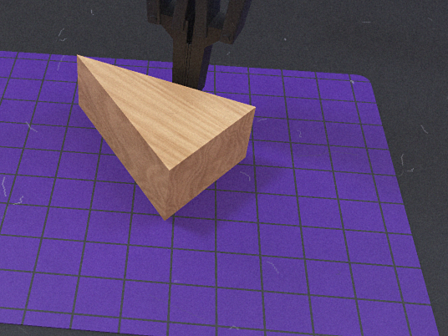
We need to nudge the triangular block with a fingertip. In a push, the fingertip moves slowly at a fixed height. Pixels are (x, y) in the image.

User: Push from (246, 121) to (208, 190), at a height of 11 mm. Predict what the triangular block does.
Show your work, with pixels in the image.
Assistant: In the image, it goes mostly down.
The center of mass is at (162, 133). Projected to the push's height, it's at (161, 144).
The push's line passes right of the center of mass.
Pushing down, right of the center of mass, turns it clockwise.
Answer: It slides, and turns clockwise by about 50° (seen from above).
